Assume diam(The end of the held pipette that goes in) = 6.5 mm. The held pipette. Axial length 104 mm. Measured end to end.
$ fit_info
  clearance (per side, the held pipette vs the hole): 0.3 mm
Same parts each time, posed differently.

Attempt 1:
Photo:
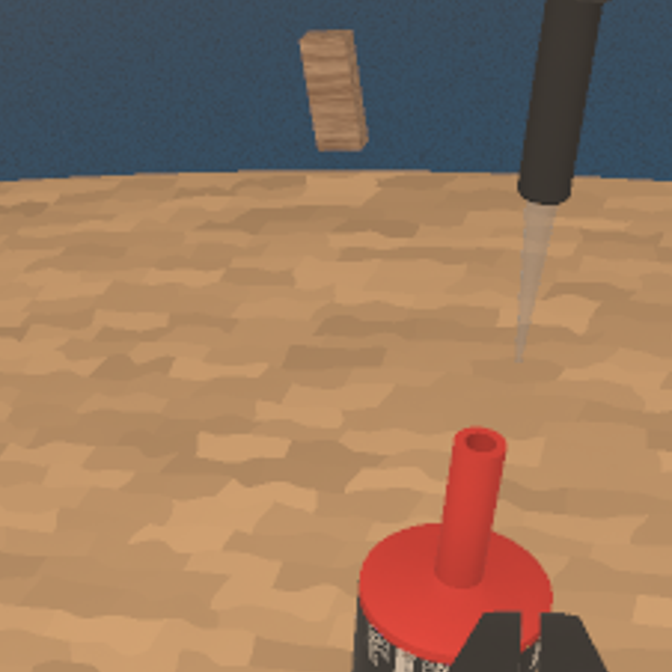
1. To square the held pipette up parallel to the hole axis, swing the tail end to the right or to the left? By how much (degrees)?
Right, 2°
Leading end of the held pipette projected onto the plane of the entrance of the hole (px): [502, 442]

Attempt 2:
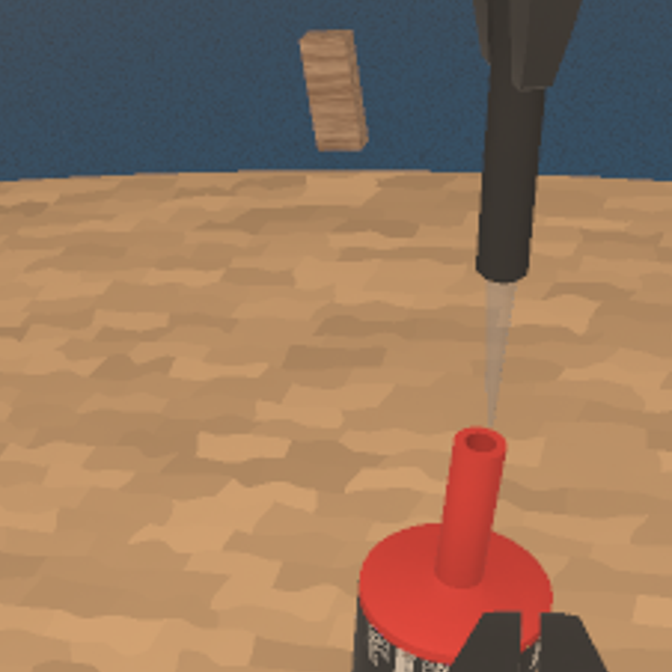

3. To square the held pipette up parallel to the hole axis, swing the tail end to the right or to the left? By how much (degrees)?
Right, 5°
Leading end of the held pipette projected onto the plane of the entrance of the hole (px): [487, 442]

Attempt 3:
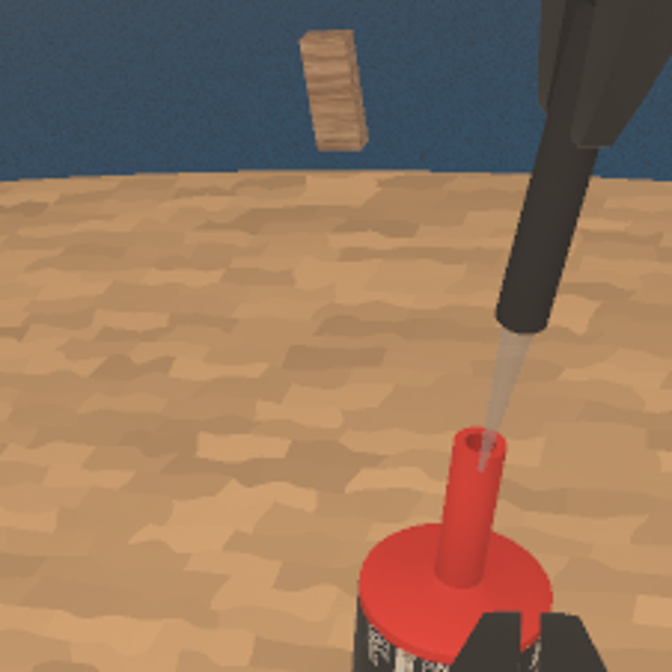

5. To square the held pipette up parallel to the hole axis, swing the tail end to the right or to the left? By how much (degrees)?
Left, 4°
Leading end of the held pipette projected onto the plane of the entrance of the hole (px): [480, 470]

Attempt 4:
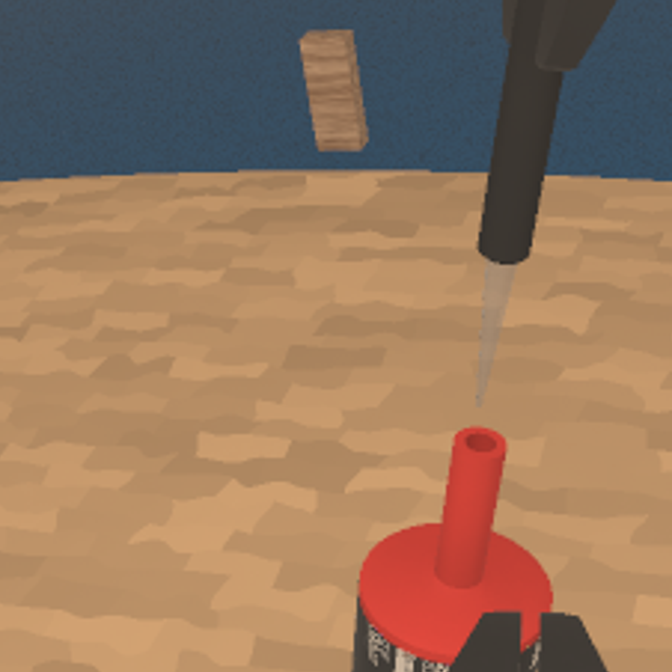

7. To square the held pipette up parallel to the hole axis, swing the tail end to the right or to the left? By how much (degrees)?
Right, 1°
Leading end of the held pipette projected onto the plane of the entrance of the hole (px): [472, 441]

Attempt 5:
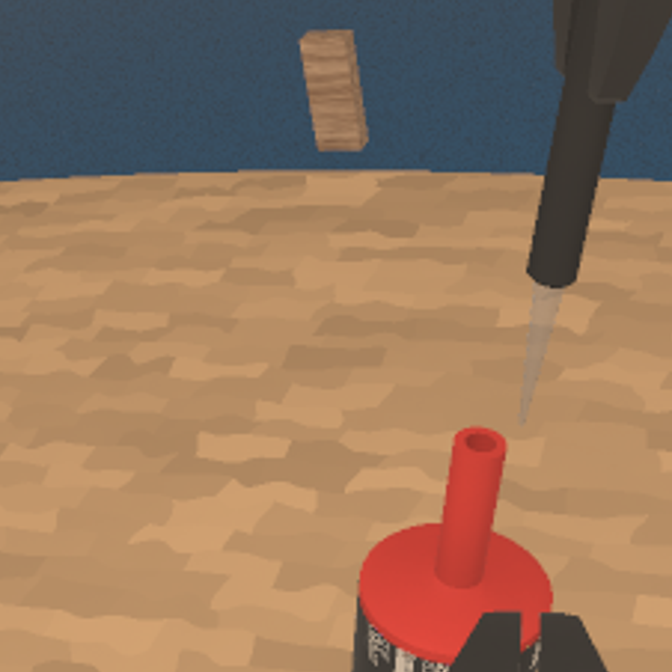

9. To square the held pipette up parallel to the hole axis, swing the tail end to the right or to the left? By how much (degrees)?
0°
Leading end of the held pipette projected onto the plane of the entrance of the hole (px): [519, 434]
